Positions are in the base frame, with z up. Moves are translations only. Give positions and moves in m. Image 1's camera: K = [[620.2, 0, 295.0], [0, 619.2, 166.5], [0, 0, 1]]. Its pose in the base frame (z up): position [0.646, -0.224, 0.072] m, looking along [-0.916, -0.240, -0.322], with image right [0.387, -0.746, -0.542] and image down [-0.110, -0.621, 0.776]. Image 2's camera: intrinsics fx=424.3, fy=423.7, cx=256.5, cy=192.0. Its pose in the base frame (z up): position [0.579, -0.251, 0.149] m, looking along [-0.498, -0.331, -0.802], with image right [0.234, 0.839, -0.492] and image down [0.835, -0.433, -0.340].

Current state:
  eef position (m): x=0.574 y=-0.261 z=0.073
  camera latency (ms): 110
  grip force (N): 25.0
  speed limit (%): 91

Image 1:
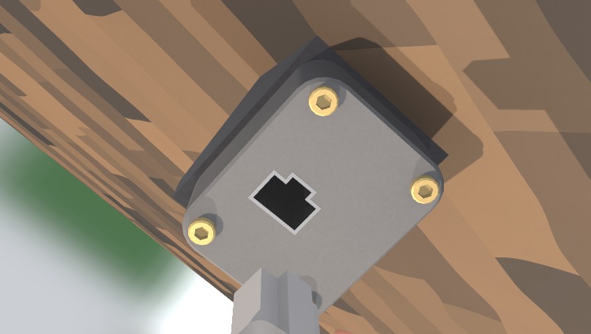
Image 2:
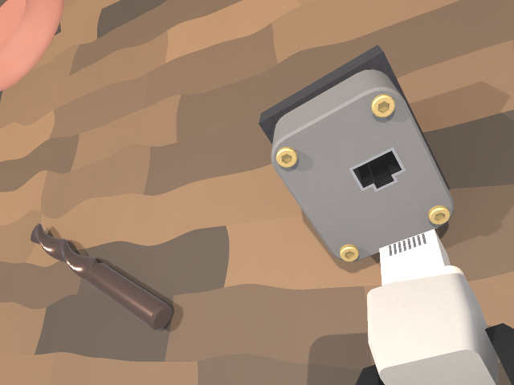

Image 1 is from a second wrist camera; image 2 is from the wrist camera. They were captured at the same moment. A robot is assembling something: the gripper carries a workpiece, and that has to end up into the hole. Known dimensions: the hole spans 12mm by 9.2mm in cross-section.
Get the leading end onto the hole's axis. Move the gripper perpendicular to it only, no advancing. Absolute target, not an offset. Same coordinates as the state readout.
x=0.574 y=-0.262 z=0.073
